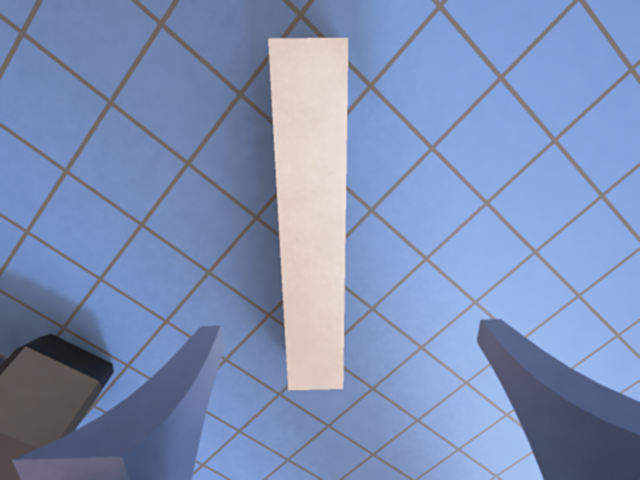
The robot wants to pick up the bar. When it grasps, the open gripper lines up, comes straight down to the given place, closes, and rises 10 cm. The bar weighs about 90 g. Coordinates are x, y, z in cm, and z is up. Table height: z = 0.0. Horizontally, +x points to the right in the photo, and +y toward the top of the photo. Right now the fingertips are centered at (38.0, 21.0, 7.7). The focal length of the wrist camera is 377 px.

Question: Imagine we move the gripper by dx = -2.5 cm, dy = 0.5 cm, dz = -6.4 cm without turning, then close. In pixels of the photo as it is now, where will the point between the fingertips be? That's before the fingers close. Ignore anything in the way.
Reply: (279, 234)

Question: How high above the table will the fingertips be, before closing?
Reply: 1.3 cm

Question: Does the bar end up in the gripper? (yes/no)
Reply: yes
